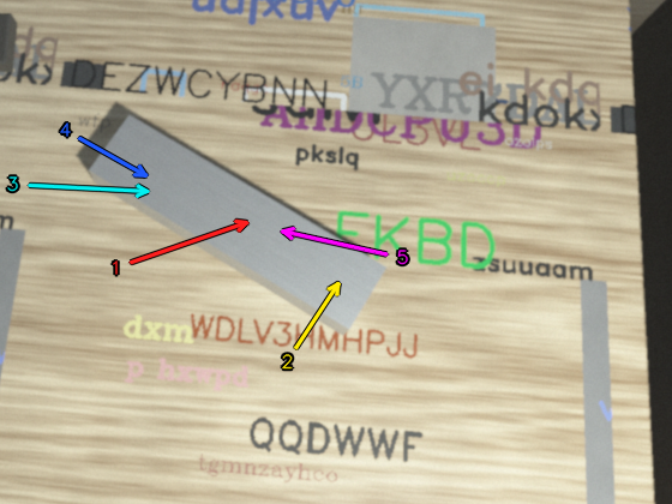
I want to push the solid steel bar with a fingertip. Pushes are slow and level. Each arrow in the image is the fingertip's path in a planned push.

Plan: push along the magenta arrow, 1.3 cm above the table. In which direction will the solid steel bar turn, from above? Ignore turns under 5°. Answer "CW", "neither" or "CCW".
CW
